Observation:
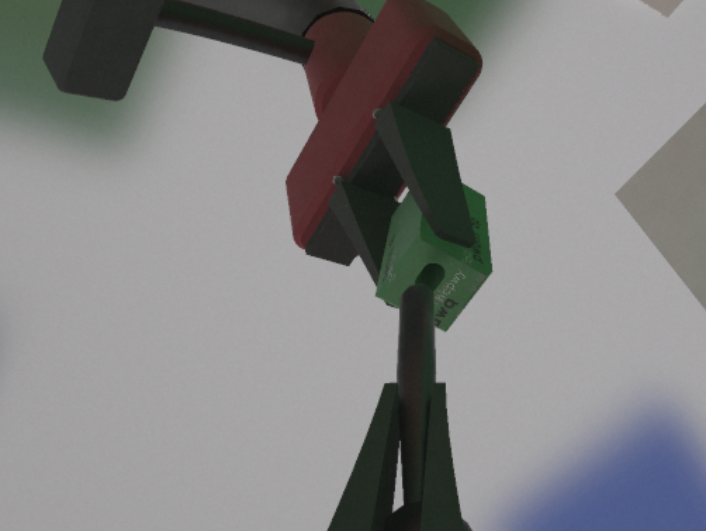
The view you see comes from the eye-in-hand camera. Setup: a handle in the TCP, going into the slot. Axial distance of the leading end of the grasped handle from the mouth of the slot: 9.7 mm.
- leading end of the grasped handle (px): (417, 289)
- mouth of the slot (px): (430, 278)
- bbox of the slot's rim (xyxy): [415, 263, 445, 292]
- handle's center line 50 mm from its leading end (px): (415, 419)
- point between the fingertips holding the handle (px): (416, 403)
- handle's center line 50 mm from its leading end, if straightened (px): (404, 412)
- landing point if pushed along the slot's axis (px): (418, 271)
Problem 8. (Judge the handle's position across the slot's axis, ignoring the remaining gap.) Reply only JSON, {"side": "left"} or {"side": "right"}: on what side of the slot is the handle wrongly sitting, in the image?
{"side": "left"}
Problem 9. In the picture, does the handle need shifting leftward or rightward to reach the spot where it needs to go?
It needs shifting rightward.
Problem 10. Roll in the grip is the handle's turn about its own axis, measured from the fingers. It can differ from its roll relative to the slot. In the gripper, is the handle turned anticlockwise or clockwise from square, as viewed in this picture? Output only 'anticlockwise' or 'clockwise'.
anticlockwise
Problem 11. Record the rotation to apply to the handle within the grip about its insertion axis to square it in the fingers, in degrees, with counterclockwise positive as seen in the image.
-13°
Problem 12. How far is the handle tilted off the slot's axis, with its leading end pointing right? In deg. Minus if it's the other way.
-3
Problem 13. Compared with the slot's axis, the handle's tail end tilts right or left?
right
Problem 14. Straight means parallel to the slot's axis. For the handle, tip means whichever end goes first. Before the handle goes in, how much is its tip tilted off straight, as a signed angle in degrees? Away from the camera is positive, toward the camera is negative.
-2°
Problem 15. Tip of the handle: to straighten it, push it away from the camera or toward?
Away
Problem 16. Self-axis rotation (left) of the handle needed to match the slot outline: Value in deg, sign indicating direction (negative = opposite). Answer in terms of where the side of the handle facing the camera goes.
43
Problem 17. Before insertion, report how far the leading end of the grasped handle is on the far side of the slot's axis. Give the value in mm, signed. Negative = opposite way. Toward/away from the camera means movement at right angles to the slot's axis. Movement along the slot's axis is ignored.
-2.0
